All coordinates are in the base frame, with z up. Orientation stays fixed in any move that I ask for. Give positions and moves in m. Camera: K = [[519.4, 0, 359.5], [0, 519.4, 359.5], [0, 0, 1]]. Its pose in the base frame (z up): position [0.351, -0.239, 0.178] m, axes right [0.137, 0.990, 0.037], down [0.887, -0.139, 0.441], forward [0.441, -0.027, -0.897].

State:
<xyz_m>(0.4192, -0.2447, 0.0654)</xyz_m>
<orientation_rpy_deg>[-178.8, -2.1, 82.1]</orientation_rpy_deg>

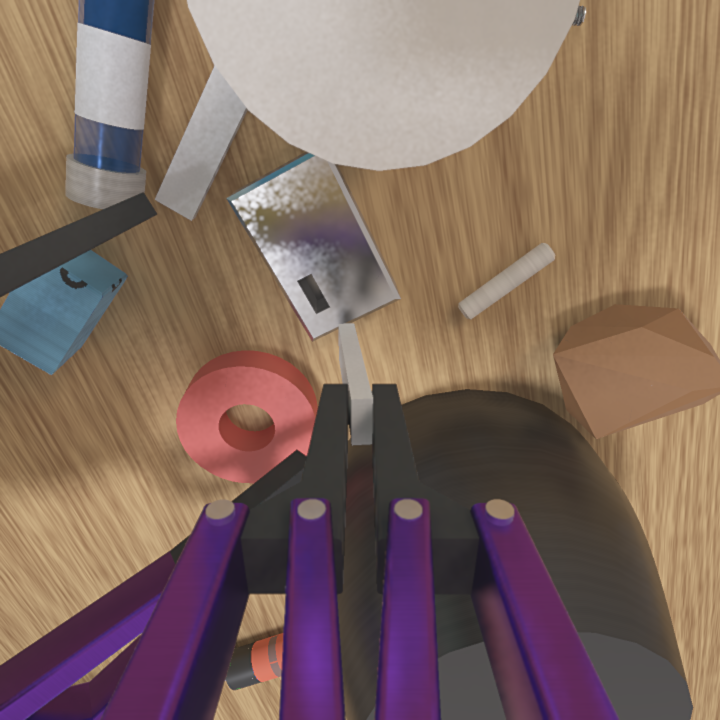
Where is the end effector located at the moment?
(0.4192, -0.2447, 0.0654)
